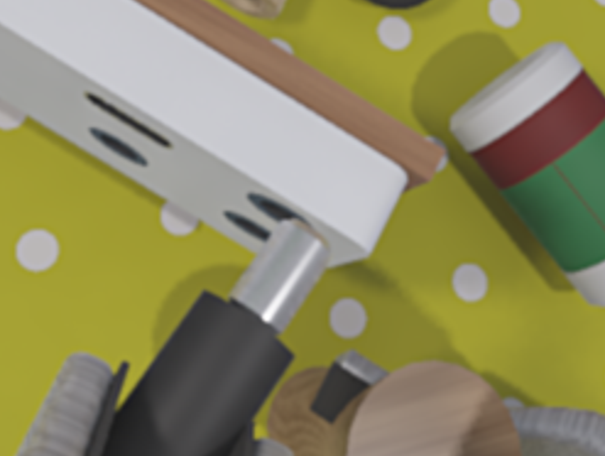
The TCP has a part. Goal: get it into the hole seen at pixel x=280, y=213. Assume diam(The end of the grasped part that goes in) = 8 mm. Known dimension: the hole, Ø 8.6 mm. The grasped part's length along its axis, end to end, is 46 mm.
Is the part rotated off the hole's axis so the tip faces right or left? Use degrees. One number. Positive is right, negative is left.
6

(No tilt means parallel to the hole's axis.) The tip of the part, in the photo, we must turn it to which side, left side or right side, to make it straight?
left

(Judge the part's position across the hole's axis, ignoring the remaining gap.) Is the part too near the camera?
Yes

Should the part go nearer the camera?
No

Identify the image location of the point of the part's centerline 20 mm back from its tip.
[220, 364]

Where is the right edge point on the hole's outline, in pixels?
[301, 225]

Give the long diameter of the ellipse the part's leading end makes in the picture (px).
44 px

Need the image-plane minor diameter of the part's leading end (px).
10 px

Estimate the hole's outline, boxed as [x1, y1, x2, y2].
[259, 200, 302, 226]

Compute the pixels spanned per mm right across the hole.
5.7

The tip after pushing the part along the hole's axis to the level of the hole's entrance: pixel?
[347, 165]
